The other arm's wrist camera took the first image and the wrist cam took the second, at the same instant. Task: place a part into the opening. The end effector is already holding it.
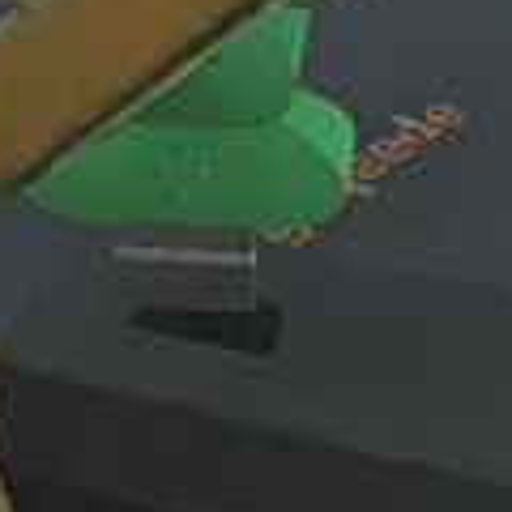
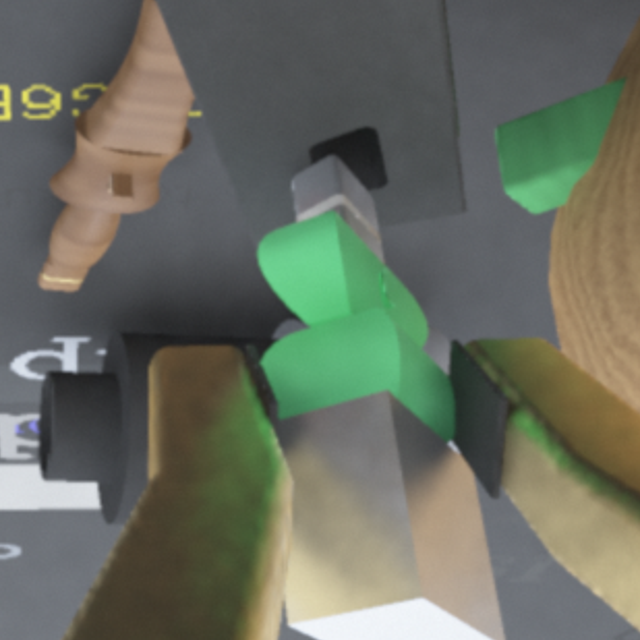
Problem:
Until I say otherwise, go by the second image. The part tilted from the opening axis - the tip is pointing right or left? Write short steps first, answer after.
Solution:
Tip at (329, 185)
30 mm back along its center line: (374, 462)
If it were straight, that would be at (359, 464)
The difference has a component of 14.8 px right
At about 11.19 px/mm, that's 14.8 / 11.19 = 1.3 mm
Its tail end leans asin(1.3 / 30) = 2° that way, so its tip points left
So: left
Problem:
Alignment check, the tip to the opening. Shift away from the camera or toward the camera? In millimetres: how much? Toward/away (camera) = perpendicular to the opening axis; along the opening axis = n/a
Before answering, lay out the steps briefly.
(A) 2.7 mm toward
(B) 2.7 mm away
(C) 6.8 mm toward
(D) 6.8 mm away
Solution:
The second image: tip at (329, 185), opening at (348, 163)
The first image: tip at (194, 289), opening at (213, 317)
Let g be the gap along the axis, d the offset away from the second image's camera, and s the offset to the right in the second image
s ≈ -2.0 mm
In the second image it looks 1.8 mm out along the axis: 0.85 g + 0.53 d = 1.8
In the first image it looks -1.4 mm across the axis (right is positive): -0.88 d - 0.47 s = -1.4
Solving: g = 0.5 mm, d = 2.7 mm
So: A
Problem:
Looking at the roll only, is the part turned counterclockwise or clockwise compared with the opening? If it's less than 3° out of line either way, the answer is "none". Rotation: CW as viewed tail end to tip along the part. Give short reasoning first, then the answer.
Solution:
Across its tip, its midline runs from (305, 193) to (354, 176)
Matched to the opening, that would run from (304, 190) to (355, 179)
So it's rolled about 14° counterclockwise
So: counterclockwise
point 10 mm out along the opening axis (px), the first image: (211, 205)
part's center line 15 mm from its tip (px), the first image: (185, 124)
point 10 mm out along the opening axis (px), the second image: (358, 252)
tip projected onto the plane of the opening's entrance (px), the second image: (329, 180)
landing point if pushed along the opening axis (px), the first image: (194, 294)
